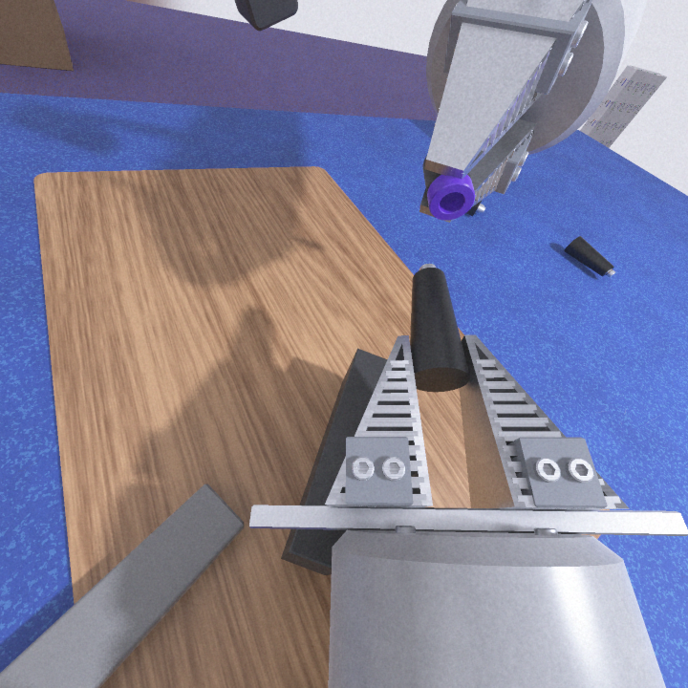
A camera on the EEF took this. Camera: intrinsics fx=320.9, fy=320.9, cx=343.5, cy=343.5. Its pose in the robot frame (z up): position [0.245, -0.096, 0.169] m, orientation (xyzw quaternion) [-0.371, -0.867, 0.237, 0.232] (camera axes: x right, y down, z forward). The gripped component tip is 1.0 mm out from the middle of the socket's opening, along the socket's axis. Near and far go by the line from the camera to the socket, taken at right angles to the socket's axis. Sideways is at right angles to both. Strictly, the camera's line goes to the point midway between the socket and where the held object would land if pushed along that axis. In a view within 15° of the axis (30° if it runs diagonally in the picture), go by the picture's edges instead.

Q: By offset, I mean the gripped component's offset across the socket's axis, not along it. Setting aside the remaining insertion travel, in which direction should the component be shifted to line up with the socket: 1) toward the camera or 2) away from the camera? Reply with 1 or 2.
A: 1
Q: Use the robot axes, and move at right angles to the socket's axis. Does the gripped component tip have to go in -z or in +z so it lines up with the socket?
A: +z
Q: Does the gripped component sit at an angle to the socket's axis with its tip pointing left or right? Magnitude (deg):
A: Right, 1°
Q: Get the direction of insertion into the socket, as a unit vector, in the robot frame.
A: [-0.75, -0.64, 0.16]
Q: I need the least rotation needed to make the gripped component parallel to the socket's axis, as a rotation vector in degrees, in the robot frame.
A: [-1, 2, 3]
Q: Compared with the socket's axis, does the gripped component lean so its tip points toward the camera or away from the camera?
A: Away
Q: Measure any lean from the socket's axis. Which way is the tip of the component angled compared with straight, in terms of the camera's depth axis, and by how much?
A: Away from the camera, 4°
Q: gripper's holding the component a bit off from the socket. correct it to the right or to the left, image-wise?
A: to the right
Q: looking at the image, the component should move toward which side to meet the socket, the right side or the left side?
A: the right side
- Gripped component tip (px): (427, 269)
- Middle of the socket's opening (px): (451, 203)
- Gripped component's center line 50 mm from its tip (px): (437, 372)
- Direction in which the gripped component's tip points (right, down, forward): [0.06, -0.86, 0.51]
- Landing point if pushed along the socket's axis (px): (427, 267)
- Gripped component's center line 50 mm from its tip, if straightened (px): (442, 376)
